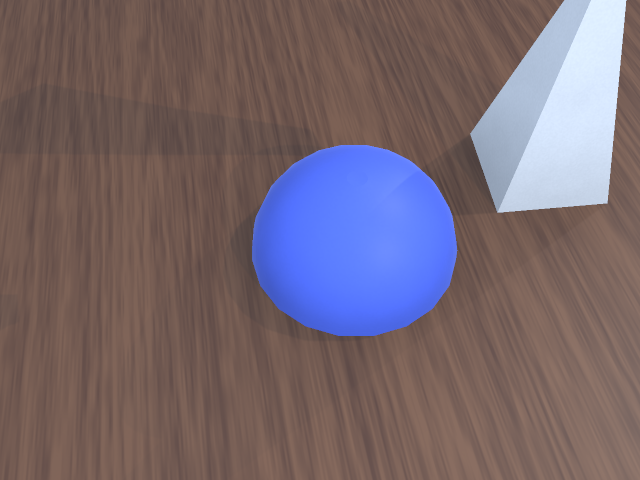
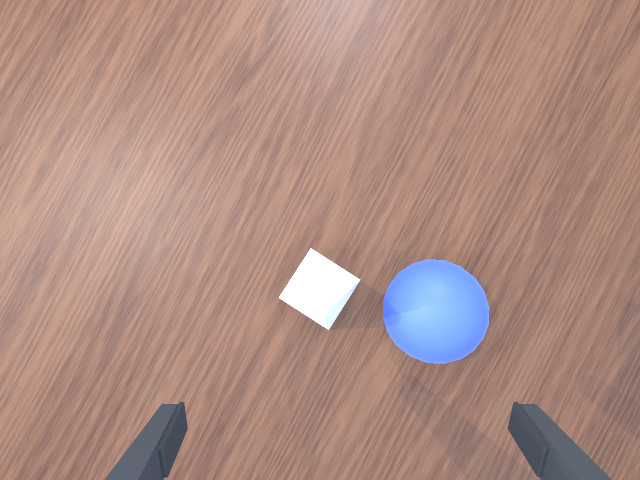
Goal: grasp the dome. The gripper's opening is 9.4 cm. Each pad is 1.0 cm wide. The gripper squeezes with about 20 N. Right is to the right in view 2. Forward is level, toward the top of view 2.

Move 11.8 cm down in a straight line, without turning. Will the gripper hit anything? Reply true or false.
true
